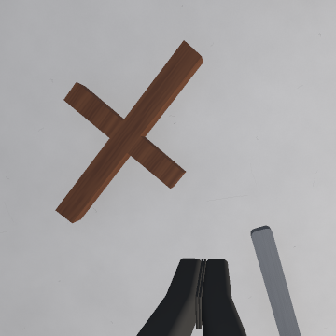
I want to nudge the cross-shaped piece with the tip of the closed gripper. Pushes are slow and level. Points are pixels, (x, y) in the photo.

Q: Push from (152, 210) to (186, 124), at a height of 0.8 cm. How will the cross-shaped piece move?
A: It slides, and turns counterclockwise by about 40° (seen from above).
